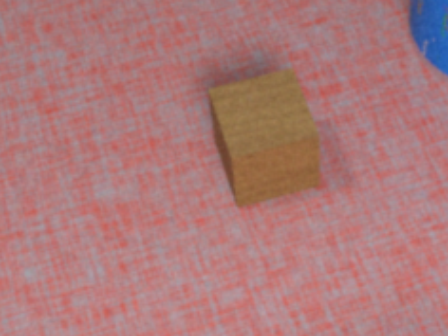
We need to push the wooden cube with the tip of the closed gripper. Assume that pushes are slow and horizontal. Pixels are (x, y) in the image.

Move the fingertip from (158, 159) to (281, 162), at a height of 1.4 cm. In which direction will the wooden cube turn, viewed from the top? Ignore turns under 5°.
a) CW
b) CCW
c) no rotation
b
